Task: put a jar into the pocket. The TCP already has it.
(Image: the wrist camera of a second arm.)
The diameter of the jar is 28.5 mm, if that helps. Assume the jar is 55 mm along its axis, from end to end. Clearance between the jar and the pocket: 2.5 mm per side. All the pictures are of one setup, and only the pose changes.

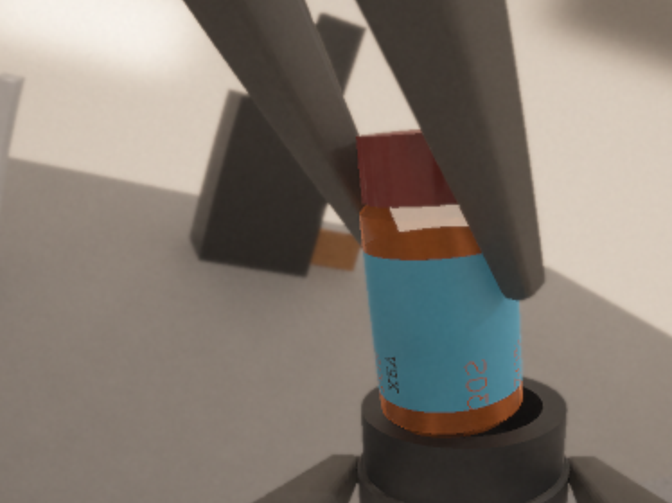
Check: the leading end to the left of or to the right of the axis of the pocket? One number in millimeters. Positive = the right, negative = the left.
-2

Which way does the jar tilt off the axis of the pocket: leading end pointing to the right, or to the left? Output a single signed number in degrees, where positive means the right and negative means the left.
4

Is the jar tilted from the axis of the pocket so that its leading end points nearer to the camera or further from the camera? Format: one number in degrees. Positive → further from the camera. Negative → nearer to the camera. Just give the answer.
5

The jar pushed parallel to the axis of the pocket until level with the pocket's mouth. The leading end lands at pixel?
(452, 414)

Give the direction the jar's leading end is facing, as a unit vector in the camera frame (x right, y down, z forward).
[0.07, 0.97, 0.23]

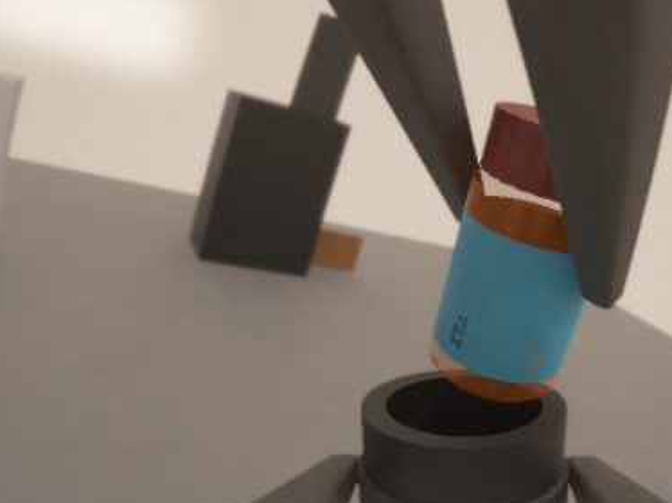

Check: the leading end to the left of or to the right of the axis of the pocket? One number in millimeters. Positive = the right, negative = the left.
6

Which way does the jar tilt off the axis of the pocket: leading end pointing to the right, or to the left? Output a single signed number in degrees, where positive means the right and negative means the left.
-14

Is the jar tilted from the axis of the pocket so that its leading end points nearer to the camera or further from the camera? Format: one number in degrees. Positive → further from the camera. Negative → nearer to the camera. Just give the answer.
13

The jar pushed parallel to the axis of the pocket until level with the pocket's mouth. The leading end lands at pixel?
(490, 394)

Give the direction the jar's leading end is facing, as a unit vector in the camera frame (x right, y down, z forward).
[-0.23, 0.90, 0.37]

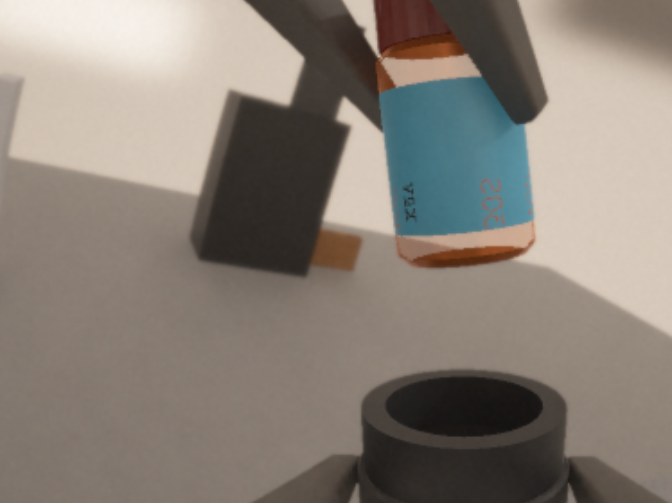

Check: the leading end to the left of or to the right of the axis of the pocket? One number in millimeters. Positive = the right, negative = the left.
1

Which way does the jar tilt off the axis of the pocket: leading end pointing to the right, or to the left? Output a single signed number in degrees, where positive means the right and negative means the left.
6

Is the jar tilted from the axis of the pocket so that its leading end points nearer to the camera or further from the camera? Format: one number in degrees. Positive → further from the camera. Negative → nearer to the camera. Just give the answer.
0

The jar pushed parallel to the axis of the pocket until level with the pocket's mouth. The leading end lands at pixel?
(466, 398)

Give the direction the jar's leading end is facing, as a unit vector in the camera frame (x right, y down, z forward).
[0.11, 0.98, 0.15]

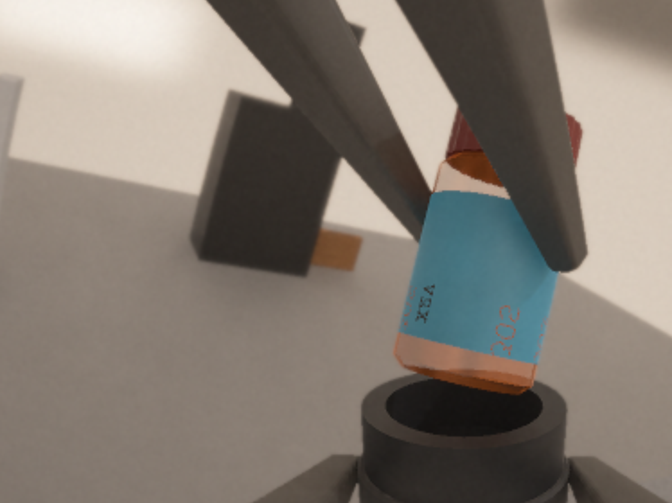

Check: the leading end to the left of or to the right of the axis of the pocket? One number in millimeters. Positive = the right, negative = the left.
-1

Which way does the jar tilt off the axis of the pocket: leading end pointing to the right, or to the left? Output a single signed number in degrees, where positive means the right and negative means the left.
-13

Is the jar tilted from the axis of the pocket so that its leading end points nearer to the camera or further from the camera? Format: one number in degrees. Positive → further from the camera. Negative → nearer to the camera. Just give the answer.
-16

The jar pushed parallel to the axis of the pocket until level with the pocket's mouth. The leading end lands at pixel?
(460, 415)

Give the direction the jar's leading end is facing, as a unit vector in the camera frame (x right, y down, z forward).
[-0.23, 0.97, -0.12]

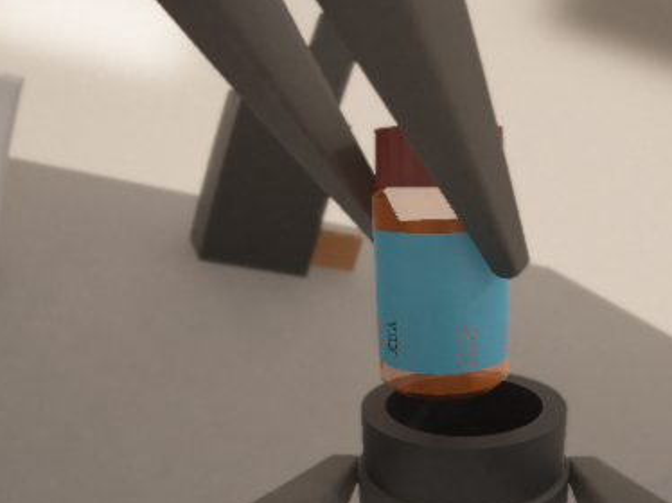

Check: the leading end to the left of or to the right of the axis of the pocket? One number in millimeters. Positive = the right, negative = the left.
-4

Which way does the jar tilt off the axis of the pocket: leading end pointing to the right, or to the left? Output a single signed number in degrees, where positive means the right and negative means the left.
1

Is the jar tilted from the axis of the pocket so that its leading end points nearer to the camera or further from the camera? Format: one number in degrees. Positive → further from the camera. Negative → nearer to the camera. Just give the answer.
0

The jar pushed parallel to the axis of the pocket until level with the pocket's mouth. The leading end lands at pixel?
(444, 390)

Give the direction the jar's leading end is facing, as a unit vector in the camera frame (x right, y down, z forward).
[0.02, 0.99, 0.15]

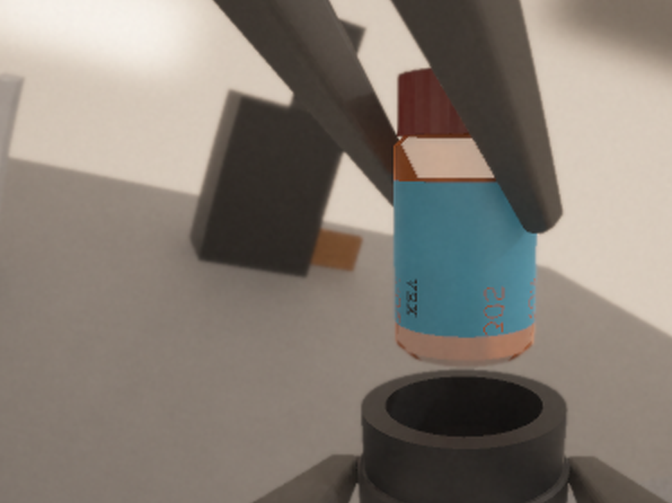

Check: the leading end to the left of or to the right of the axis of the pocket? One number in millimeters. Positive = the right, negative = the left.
0

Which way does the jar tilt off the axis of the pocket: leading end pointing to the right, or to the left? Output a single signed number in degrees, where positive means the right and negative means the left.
0

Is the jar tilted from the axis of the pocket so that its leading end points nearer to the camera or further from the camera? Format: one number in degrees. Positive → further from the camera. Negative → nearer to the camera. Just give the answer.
0

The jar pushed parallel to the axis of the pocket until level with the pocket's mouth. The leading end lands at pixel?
(464, 403)

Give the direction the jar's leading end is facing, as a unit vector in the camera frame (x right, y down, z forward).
[0.00, 0.99, 0.15]
